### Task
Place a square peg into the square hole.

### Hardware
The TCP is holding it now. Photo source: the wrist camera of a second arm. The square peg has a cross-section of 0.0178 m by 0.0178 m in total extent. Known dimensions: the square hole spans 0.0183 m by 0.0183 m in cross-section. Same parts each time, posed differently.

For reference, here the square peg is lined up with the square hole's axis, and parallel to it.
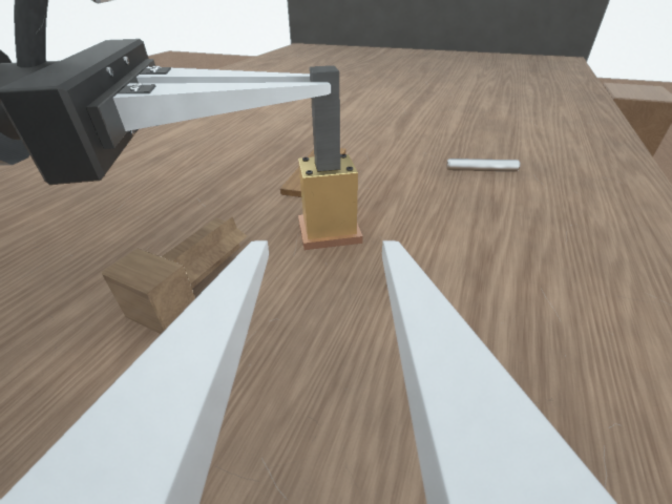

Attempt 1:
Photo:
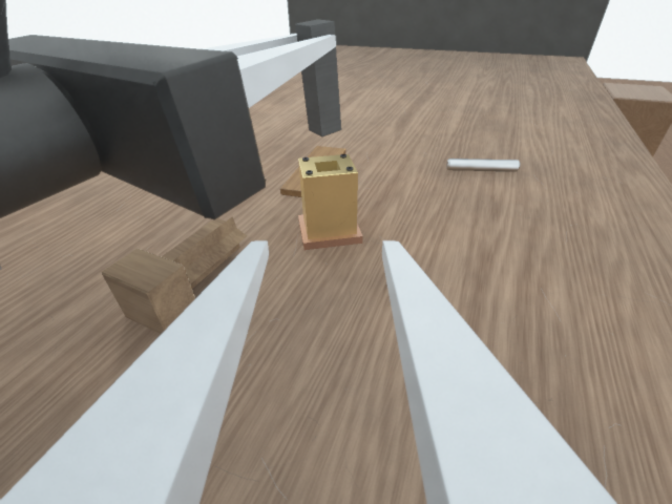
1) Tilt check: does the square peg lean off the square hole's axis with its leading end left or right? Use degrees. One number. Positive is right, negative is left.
3
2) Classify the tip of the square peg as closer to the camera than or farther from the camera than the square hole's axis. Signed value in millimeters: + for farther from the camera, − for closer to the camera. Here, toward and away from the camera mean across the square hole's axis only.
5.0
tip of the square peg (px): (325, 130)

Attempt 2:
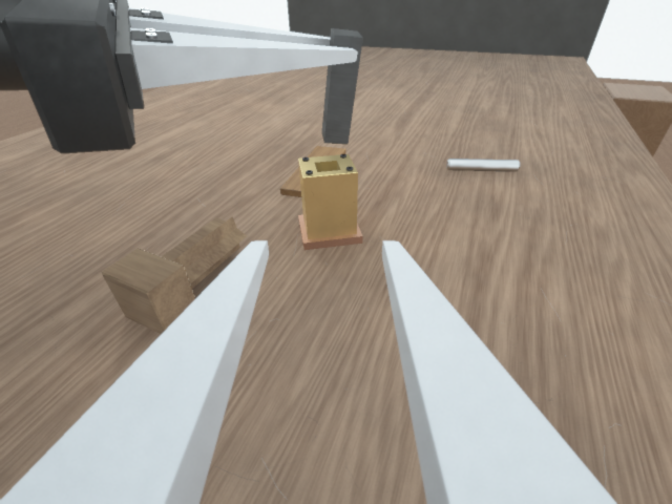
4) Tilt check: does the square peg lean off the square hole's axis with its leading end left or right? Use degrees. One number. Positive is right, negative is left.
-7
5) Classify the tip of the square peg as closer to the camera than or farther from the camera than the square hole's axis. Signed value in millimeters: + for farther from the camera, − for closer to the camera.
0.4
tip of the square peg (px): (334, 138)
